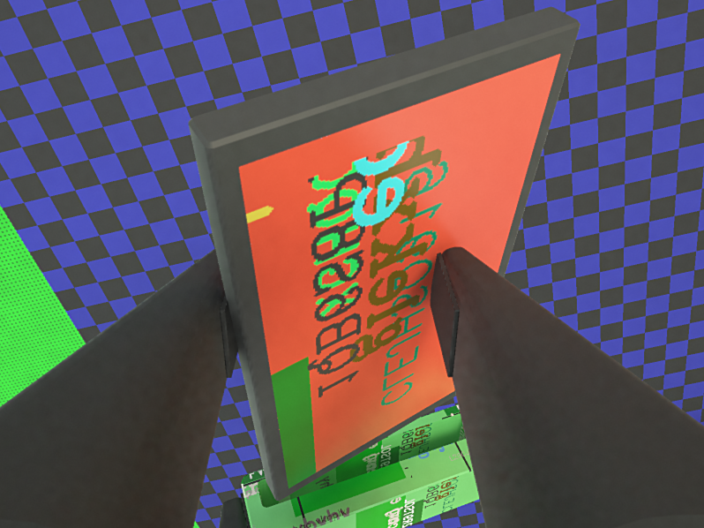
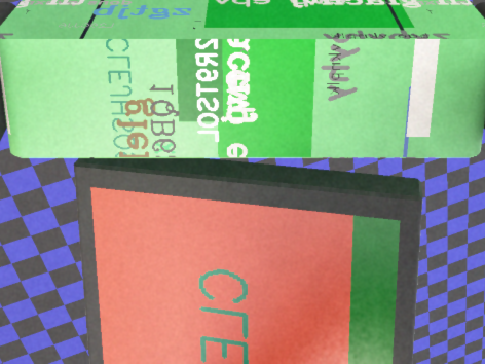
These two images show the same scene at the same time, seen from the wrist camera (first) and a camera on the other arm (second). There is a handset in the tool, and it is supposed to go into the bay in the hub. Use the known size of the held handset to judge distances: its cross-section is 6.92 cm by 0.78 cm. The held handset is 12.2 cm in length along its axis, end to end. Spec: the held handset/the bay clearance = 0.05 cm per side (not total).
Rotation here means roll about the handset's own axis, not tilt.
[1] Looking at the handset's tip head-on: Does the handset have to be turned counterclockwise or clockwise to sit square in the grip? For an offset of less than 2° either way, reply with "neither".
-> Counterclockwise
